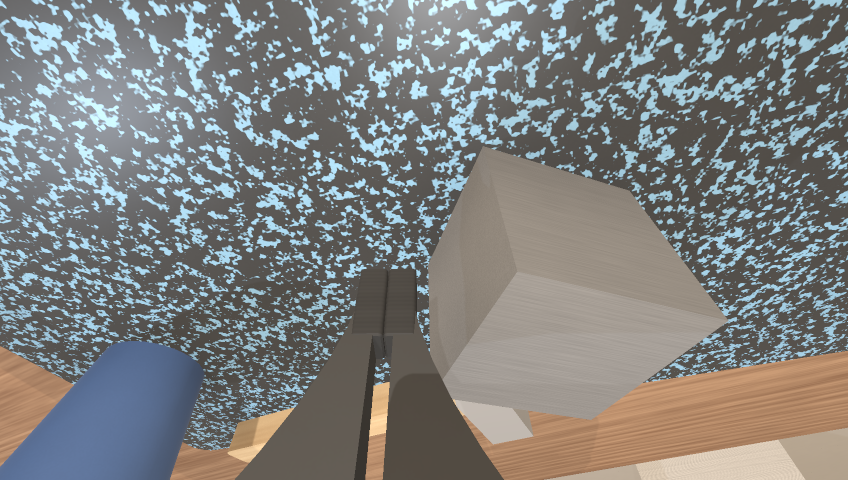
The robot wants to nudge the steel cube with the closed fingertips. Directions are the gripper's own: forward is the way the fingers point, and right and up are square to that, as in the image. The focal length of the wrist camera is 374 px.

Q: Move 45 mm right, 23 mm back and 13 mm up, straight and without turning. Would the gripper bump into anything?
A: Yes

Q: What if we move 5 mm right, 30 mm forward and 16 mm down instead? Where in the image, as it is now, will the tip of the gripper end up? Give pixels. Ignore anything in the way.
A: [410, 252]

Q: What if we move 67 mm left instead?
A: [169, 282]

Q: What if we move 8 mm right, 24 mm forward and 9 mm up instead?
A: [415, 209]

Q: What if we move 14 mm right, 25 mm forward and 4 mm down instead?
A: [432, 238]
